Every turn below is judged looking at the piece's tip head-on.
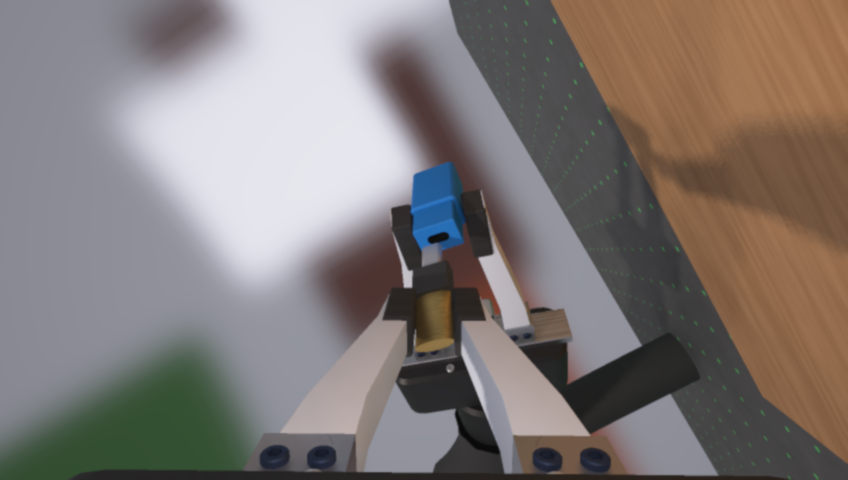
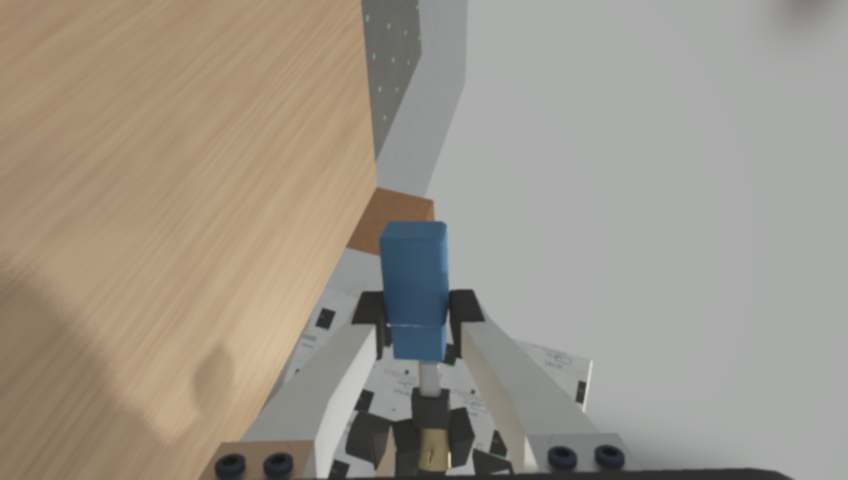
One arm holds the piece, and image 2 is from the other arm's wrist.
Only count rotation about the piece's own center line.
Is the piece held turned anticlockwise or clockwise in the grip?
clockwise
